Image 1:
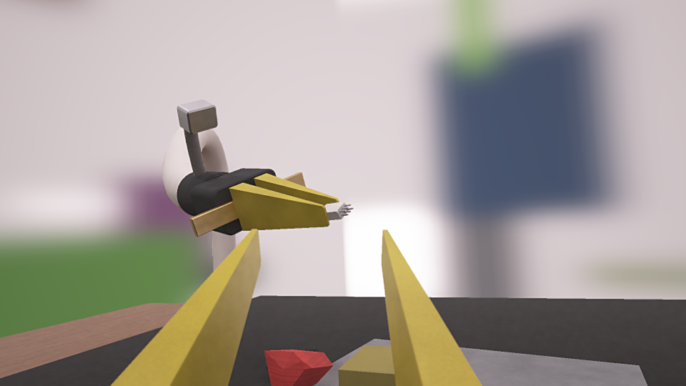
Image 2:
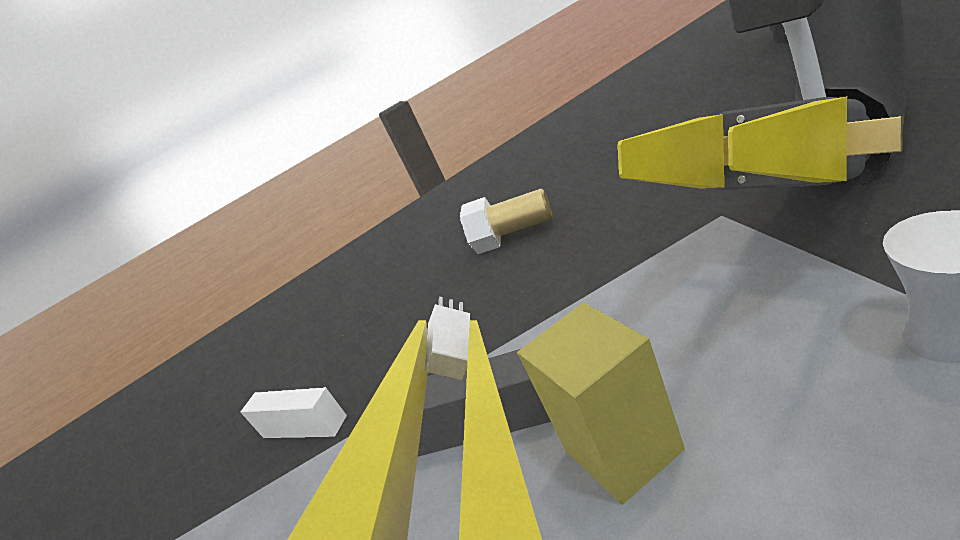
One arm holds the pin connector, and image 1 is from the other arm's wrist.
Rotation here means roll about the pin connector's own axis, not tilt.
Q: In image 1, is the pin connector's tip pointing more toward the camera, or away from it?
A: toward

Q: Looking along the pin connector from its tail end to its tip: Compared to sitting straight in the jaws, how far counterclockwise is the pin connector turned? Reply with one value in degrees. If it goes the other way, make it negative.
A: -19

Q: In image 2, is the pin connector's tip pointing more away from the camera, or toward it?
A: away

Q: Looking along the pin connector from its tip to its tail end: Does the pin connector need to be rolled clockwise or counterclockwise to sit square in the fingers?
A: clockwise
